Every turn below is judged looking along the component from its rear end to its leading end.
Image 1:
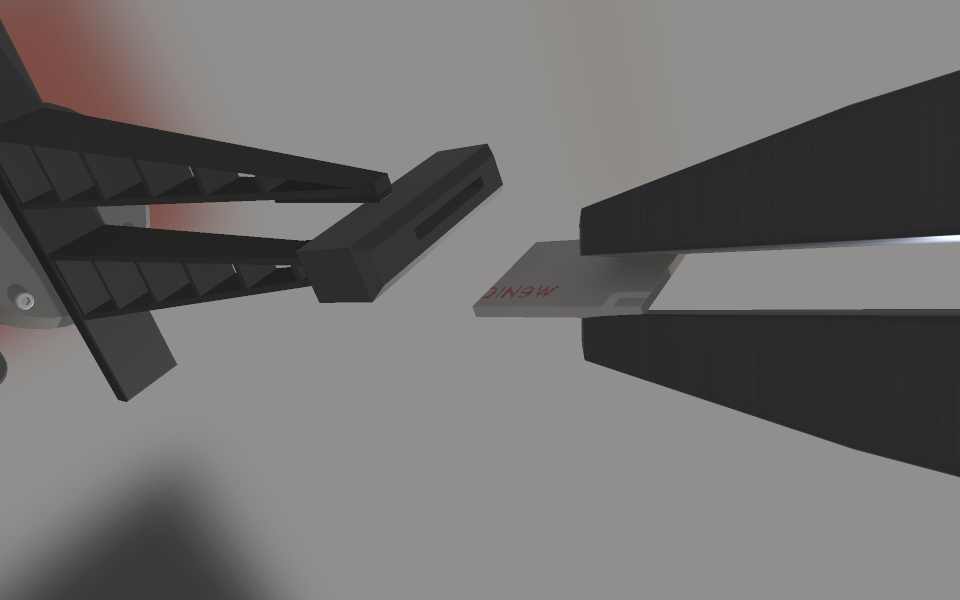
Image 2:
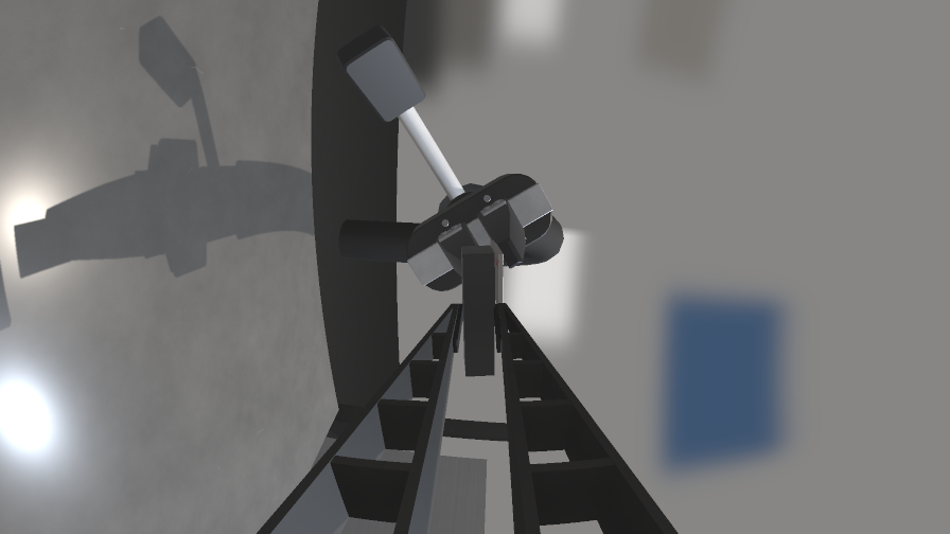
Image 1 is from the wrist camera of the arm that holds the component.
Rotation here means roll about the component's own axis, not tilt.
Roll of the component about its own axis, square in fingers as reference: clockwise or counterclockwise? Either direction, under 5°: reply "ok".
counterclockwise
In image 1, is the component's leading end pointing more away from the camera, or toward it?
away
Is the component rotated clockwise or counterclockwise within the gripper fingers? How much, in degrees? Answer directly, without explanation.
counterclockwise, 29.8°
